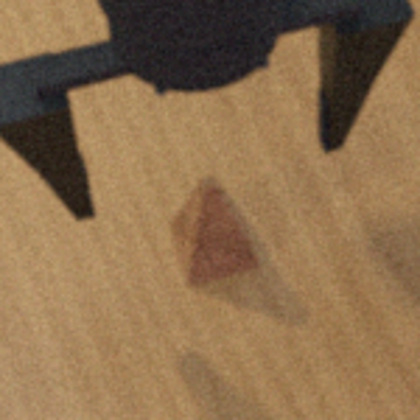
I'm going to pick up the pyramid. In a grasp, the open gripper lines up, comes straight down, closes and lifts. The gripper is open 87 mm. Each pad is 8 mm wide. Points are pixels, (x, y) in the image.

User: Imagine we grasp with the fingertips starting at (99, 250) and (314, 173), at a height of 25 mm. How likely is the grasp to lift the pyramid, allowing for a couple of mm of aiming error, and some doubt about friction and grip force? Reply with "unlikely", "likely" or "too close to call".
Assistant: likely
